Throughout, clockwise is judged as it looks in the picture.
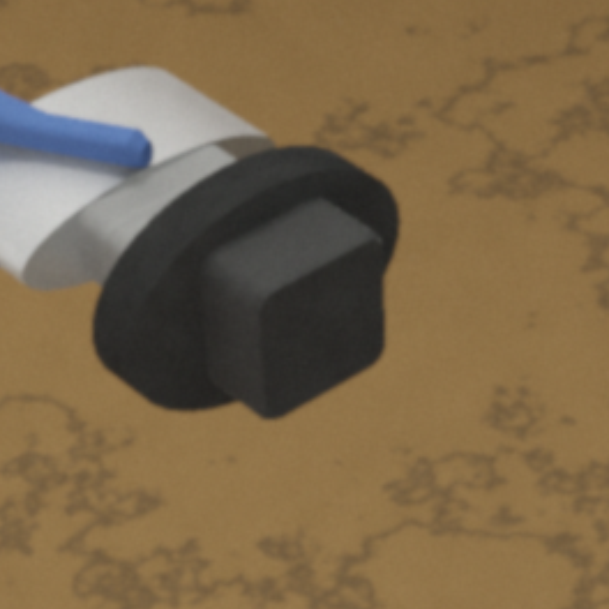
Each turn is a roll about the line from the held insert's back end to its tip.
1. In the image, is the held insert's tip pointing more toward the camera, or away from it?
Toward

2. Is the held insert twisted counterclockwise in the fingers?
No
